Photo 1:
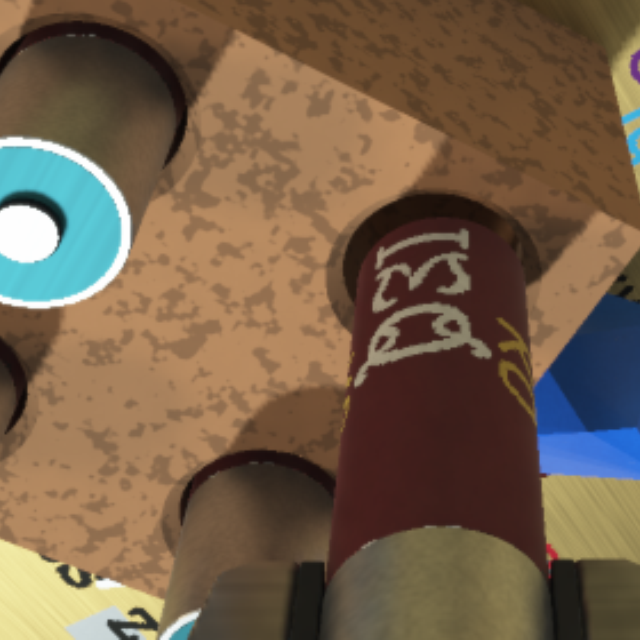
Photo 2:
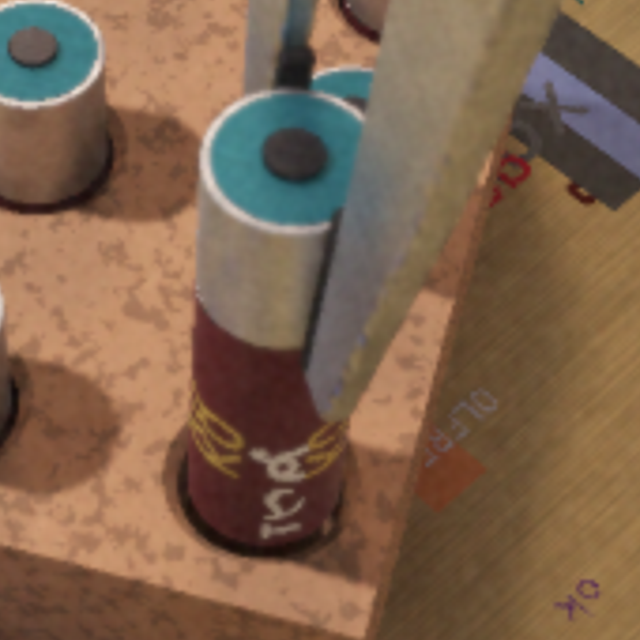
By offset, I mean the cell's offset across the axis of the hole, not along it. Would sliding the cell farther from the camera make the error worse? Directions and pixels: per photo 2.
No
